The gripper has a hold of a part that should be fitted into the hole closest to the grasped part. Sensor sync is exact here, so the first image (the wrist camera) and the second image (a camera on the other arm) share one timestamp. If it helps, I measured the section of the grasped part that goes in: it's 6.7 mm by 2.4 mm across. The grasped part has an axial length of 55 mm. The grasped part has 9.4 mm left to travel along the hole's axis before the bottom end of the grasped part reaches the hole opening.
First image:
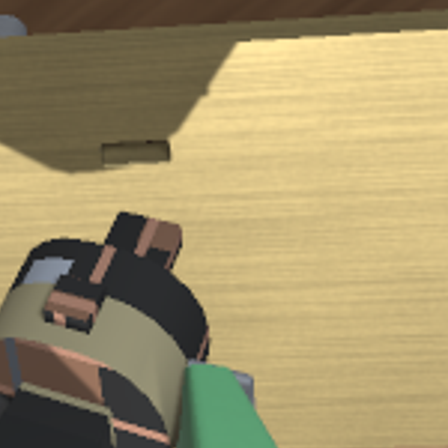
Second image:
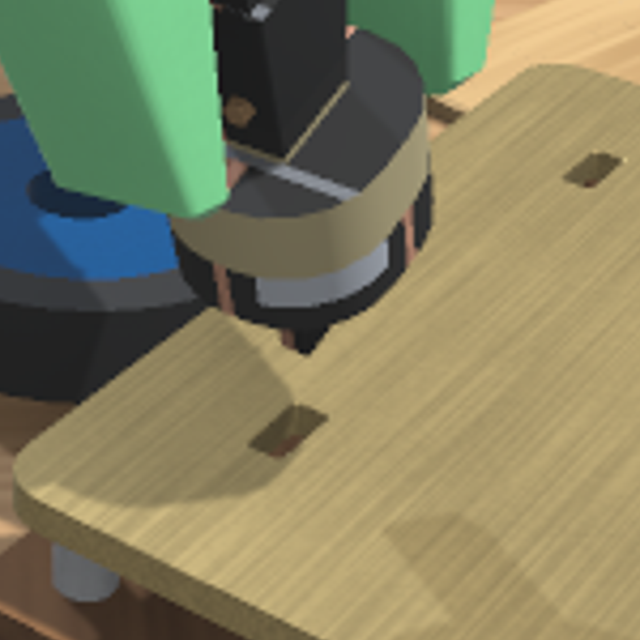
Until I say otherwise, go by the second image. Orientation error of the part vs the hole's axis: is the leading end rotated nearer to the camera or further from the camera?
further

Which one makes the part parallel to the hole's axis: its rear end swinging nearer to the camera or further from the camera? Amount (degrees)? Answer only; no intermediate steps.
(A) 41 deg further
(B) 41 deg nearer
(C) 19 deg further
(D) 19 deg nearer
C

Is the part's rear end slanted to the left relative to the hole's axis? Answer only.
yes

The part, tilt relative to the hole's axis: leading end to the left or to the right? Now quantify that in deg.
right, 9 deg

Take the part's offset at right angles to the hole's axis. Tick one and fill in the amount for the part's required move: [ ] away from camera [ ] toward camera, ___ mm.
Toward camera, 0.9 mm
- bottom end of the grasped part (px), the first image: [151, 225]
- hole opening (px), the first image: [135, 153]
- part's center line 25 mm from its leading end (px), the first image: [54, 444]
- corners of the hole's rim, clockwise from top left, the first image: [99, 144], [168, 140], [171, 162], [102, 165]
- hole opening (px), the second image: [288, 430]
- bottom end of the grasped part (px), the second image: [317, 322]
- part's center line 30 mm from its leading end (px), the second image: [274, 25]
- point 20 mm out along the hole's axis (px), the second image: [314, 201]
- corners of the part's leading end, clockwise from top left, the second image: [326, 285], [354, 296], [308, 359], [280, 347]
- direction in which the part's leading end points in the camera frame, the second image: [0.20, 0.66, 0.72]
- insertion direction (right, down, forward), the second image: [-0.02, 0.85, 0.52]
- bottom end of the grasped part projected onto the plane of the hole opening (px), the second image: [305, 425]
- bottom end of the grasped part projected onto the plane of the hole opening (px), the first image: [148, 157]

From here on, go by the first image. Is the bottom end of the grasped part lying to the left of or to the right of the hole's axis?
right

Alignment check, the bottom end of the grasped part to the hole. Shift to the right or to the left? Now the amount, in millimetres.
left, 1.4 mm
